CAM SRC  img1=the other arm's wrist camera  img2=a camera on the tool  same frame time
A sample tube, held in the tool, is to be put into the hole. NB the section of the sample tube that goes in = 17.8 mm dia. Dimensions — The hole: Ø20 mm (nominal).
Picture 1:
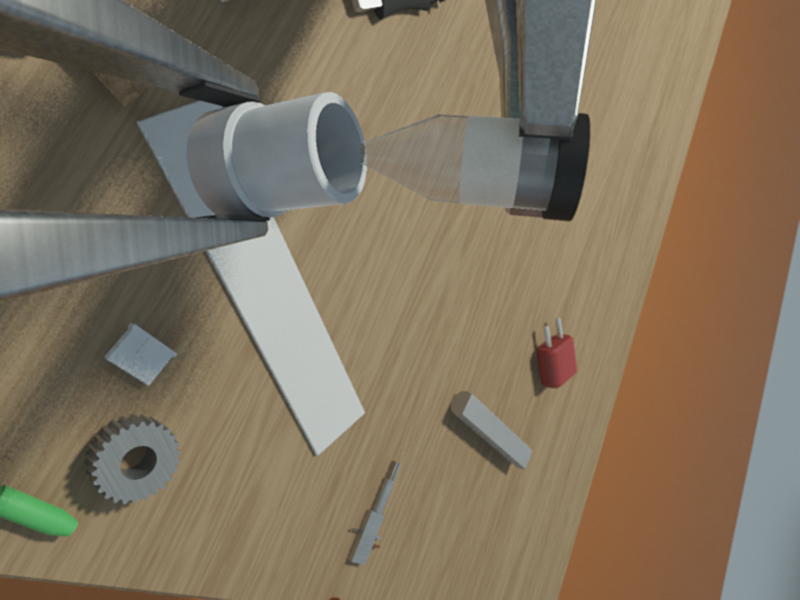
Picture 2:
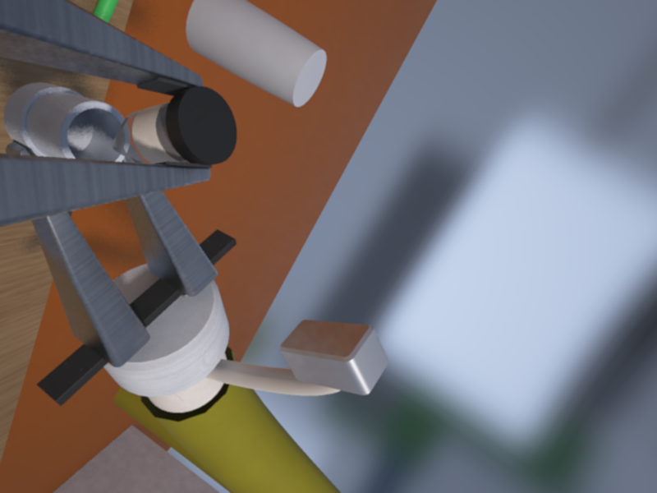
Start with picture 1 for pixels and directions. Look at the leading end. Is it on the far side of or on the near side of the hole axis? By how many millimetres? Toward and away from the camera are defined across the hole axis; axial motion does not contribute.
3 mm to the near side
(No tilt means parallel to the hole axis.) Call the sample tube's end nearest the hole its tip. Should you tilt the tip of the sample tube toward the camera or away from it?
away
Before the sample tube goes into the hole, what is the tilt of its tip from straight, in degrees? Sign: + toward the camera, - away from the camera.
+14°
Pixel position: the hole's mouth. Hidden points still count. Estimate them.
(341, 149)
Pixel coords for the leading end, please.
(362, 153)
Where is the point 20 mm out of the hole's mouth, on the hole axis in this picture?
(422, 136)
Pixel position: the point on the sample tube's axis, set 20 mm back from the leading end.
(454, 159)
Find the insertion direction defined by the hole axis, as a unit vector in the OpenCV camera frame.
[-0.90, 0.01, 0.43]
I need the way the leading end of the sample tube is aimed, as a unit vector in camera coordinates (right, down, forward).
[-0.98, -0.11, 0.14]
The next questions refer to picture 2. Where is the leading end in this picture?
(118, 146)
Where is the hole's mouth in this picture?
(97, 138)
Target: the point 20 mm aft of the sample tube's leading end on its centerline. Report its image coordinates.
(154, 138)
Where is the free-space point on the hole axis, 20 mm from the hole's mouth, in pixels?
(134, 151)
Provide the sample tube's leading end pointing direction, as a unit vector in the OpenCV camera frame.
[-0.84, 0.00, 0.54]
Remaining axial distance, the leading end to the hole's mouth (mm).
7 mm
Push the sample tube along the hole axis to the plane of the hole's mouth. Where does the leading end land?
(106, 142)
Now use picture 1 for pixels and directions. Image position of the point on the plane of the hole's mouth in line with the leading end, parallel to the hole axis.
(335, 157)
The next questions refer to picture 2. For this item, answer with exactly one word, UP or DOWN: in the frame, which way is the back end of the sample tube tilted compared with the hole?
UP
